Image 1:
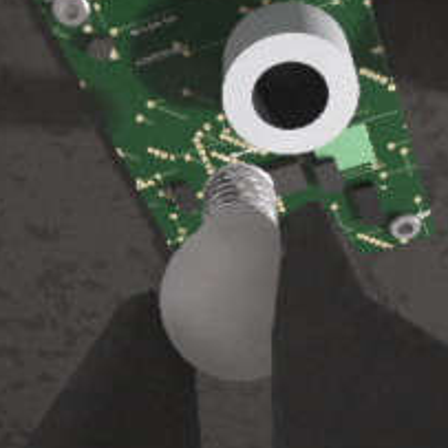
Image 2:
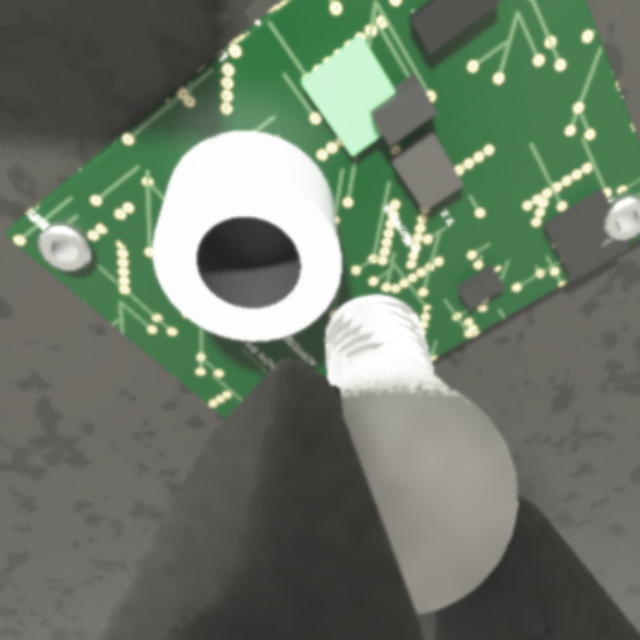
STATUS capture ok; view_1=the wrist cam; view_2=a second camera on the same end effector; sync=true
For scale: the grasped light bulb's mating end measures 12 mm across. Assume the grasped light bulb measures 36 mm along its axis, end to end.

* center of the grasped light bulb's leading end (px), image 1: (239, 191)

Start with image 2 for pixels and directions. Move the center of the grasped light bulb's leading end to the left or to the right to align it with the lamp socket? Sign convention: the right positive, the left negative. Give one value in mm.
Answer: -14.6

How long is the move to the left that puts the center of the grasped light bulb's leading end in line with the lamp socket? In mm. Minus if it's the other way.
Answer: 14.6
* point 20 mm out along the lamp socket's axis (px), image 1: (298, 163)
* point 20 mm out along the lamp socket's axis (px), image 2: (242, 365)
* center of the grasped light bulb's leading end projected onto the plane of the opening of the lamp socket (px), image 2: (367, 296)
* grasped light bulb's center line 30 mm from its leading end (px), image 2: (405, 531)
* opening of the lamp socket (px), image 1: (290, 96)

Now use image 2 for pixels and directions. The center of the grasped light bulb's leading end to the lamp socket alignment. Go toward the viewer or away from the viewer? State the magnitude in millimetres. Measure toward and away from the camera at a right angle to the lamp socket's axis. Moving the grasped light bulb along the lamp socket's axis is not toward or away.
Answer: toward, 4.8 mm

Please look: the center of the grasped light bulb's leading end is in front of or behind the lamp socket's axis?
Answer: behind

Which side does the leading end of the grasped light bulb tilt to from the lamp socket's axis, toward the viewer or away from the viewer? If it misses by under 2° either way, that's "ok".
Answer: ok
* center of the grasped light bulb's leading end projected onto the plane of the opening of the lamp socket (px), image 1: (239, 162)
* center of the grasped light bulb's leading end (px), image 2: (374, 335)
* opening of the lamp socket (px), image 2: (249, 264)
